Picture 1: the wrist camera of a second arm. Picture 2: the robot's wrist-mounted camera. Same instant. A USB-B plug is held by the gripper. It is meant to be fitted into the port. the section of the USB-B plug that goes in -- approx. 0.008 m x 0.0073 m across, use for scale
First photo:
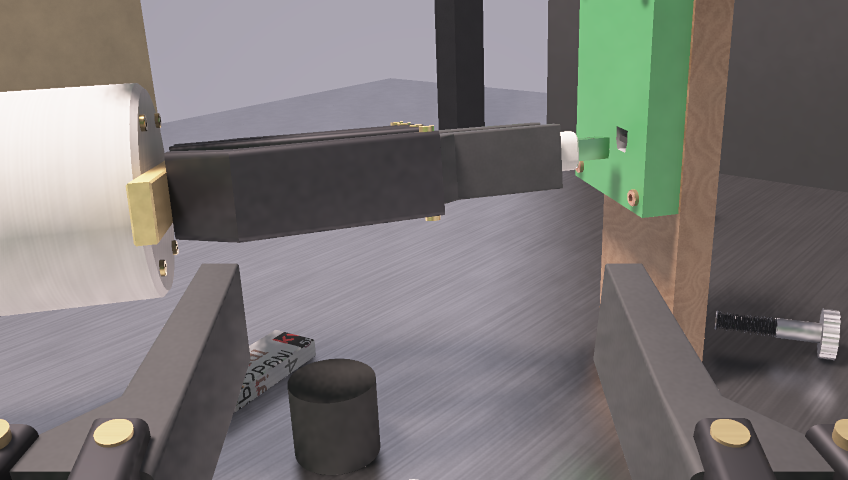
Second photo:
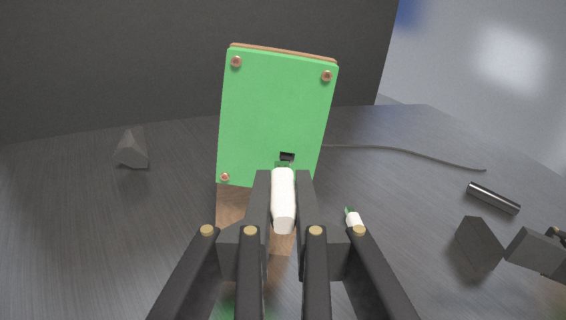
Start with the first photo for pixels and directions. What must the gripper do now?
Twist the USB-B plug 9 deg clockwise, as seen from its back end. Shift the USB-B plug 2.1 mm toward the top of the picture and 2.8 mm to the near side. Then guide it straight in.
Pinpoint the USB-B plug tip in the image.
(604, 147)
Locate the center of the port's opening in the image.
(621, 139)
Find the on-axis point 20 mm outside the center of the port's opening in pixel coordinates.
(566, 144)
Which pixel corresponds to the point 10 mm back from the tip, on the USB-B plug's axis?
(577, 149)
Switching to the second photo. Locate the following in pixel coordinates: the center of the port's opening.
(286, 158)
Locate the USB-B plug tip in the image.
(281, 166)
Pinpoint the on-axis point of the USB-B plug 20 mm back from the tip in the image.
(282, 186)
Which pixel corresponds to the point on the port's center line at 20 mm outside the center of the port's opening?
(286, 176)
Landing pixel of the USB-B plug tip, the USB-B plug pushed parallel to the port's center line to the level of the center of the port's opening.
(281, 162)
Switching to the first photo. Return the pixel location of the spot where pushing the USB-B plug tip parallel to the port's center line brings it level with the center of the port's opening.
(618, 146)
